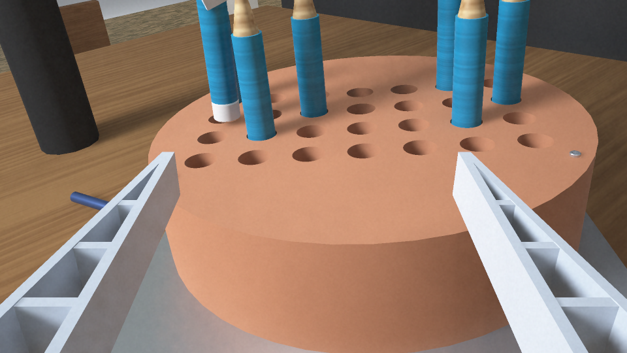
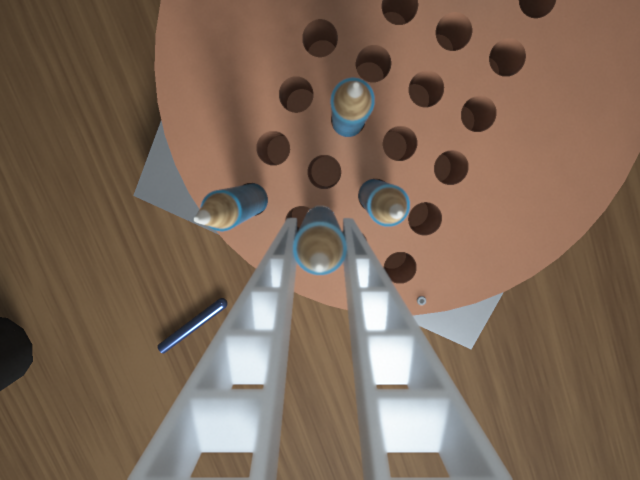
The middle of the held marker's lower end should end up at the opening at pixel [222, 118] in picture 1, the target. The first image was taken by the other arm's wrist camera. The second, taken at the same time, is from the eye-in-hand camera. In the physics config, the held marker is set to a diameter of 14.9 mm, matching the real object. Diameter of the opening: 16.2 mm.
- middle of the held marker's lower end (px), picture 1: (227, 117)
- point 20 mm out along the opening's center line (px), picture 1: (216, 85)
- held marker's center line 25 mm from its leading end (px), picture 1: (221, 75)
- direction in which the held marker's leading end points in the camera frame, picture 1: [0.04, 0.86, 0.51]
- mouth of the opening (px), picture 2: (301, 222)
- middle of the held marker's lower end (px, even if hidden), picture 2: (320, 220)
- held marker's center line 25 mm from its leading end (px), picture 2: (320, 226)
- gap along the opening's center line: 3.1 mm
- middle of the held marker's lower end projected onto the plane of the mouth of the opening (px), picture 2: (320, 219)
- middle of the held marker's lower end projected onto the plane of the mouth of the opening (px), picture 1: (228, 122)
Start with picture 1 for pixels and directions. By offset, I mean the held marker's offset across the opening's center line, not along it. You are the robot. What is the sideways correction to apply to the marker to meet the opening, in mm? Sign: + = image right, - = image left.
-2.9 mm
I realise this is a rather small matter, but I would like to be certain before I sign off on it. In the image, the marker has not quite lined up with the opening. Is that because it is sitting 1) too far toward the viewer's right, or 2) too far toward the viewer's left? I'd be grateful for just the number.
1
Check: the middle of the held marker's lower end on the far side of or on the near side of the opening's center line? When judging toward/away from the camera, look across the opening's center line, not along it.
near side
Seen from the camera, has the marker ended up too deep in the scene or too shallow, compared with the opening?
Too shallow
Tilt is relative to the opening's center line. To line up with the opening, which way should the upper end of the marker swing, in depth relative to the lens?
Away from the lens
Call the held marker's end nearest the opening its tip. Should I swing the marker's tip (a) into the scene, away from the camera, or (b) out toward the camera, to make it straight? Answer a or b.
b
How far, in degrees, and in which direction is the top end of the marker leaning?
2.3° to the right
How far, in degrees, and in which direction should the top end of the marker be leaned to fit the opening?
2.3° to the left
